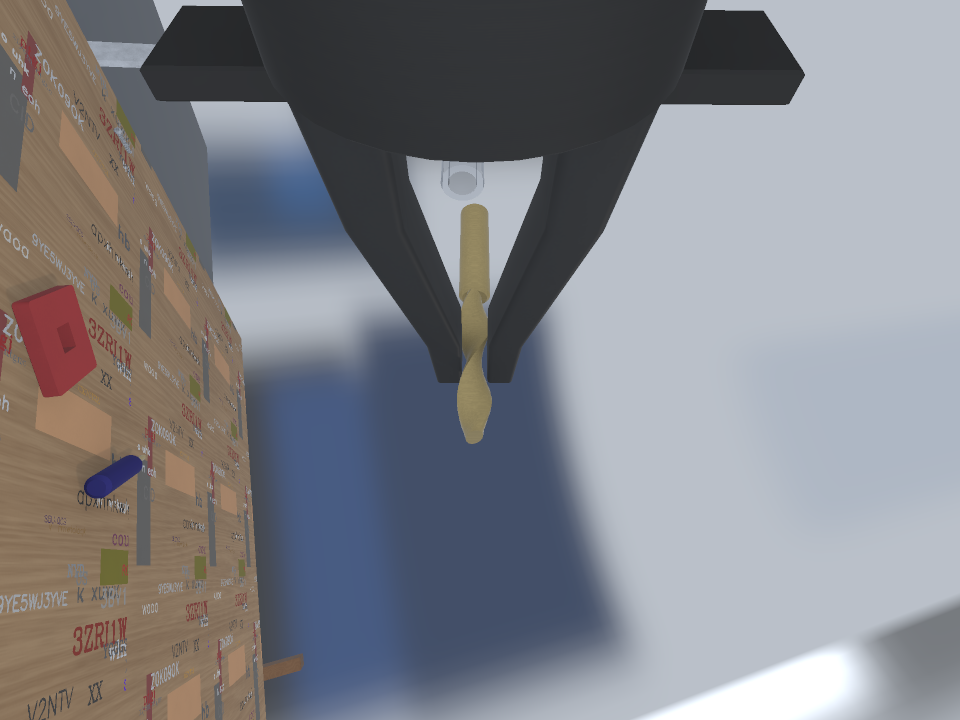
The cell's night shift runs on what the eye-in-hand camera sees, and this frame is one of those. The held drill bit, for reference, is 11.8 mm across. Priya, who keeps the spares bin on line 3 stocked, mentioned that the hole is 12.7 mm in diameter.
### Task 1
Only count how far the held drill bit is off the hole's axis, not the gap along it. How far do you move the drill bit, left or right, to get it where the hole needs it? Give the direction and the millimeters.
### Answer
5 mm left

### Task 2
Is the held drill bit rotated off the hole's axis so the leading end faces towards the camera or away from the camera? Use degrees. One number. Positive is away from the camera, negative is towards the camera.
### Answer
0

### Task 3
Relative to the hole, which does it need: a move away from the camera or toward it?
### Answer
toward
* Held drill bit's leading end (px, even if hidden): (474, 212)
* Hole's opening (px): (462, 183)
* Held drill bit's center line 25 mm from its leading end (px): (474, 256)
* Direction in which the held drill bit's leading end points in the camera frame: [0.00, -0.86, 0.51]
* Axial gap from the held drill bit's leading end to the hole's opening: 16 mm
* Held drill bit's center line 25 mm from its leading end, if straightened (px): (474, 256)
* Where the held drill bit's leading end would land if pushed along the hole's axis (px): (474, 186)
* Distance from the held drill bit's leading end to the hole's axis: 6 mm
